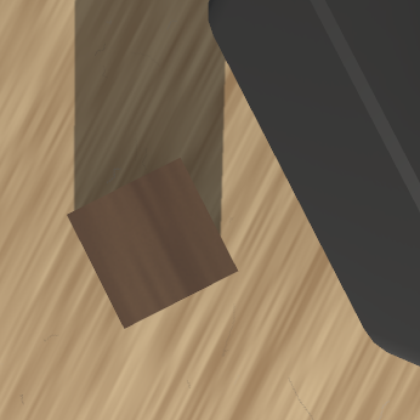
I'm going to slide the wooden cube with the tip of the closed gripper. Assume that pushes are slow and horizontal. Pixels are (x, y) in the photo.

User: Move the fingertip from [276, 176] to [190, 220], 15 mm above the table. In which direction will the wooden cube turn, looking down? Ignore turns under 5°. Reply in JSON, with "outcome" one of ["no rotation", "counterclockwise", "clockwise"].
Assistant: {"outcome": "no rotation"}
